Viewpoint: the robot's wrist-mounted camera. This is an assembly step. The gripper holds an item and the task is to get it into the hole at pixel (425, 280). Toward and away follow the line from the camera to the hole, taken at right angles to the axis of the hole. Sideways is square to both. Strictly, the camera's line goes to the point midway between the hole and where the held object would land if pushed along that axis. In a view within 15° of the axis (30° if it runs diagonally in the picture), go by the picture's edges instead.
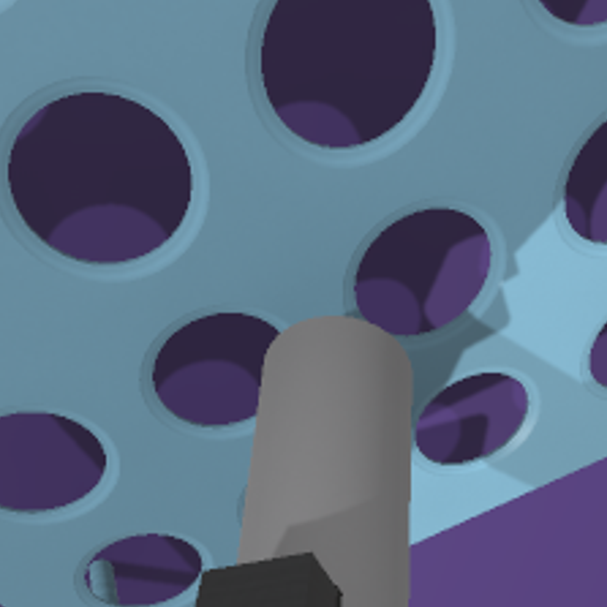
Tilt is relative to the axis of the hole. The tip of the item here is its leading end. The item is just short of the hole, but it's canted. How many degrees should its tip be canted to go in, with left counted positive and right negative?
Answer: +18°
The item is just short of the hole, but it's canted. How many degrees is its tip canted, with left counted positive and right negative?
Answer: -18°
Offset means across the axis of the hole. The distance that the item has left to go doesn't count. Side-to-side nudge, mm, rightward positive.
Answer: 17 mm
